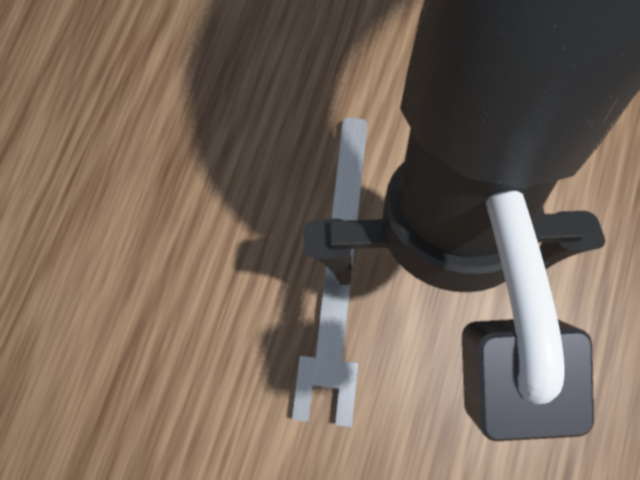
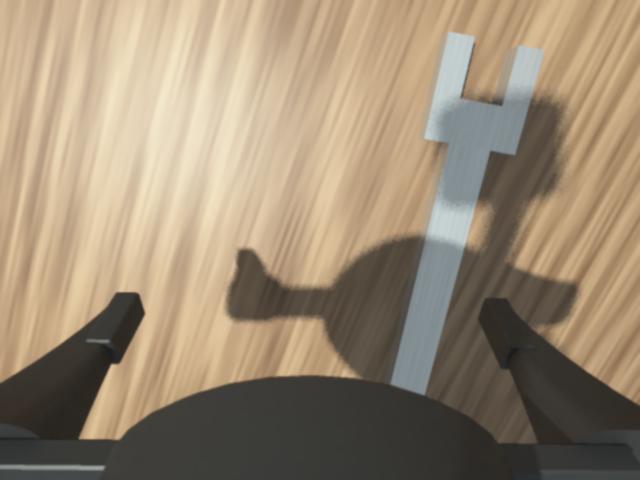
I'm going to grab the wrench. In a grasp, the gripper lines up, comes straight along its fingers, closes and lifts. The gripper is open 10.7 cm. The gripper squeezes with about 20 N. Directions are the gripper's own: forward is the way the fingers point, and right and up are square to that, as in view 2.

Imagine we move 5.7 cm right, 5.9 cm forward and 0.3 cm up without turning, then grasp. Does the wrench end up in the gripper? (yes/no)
no

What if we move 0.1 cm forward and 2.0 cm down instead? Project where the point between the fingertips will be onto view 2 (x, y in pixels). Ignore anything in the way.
[312, 344]

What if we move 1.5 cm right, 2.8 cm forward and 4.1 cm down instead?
[347, 331]

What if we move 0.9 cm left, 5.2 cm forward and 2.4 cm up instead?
[291, 169]

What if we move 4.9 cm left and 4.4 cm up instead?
[123, 176]

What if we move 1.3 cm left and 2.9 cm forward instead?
[279, 251]
